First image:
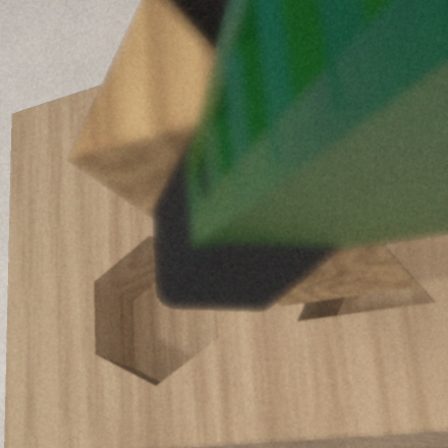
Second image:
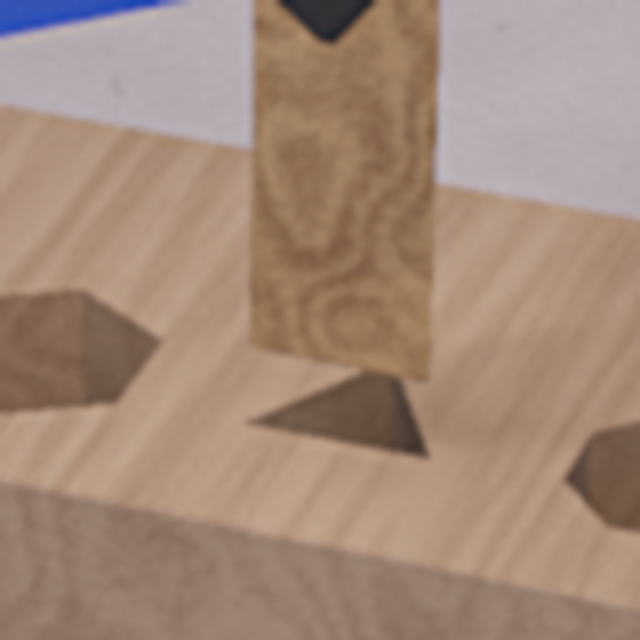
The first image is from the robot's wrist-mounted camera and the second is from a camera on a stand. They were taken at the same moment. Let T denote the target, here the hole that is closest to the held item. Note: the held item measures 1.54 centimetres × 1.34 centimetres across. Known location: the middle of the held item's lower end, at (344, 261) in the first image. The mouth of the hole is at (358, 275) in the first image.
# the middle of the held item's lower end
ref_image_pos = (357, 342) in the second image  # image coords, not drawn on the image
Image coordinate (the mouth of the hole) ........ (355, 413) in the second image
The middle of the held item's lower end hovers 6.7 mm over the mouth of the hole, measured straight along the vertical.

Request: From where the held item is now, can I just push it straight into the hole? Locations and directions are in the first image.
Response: Yes. It's lined up and straight, so push it straight in.
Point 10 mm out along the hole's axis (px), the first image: (335, 252)
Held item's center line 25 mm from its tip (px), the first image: (271, 191)
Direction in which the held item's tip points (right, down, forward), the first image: [0.55, 0.31, 0.77]
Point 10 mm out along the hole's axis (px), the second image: (357, 306)
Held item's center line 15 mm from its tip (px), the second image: (361, 179)
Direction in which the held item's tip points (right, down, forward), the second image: [0.01, 0.77, 0.64]
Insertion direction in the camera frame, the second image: [0.01, 0.77, 0.64]
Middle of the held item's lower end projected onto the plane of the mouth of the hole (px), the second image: (356, 414)
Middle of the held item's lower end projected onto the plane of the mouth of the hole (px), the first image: (359, 276)
